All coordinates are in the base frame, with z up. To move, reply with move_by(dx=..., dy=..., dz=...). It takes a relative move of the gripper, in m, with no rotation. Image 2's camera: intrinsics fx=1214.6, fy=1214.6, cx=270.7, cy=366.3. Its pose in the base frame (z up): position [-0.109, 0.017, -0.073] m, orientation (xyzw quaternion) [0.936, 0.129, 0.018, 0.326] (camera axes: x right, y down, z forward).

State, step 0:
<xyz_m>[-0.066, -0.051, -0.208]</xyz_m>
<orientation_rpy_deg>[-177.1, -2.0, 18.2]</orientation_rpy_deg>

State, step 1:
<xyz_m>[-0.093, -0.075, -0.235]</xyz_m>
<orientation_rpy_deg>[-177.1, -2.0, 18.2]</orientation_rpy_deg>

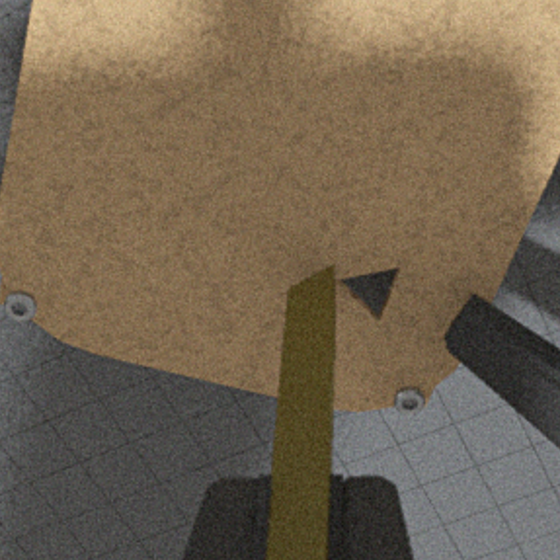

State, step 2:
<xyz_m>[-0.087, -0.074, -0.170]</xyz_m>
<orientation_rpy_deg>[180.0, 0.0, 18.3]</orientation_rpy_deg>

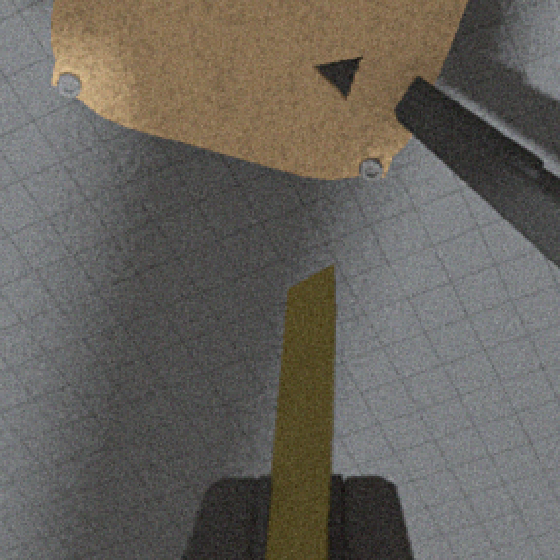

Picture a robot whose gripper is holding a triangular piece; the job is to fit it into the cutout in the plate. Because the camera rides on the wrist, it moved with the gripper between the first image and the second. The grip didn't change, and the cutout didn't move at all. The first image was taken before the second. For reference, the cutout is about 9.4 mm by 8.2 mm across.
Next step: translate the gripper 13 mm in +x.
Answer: move_by(dx=0.013, dy=0.000, dz=0.000)
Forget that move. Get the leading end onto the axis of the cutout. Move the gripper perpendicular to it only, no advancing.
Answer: move_by(dx=0.002, dy=0.001, dz=0.000)
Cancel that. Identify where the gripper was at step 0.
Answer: [-0.066, -0.051, -0.208]
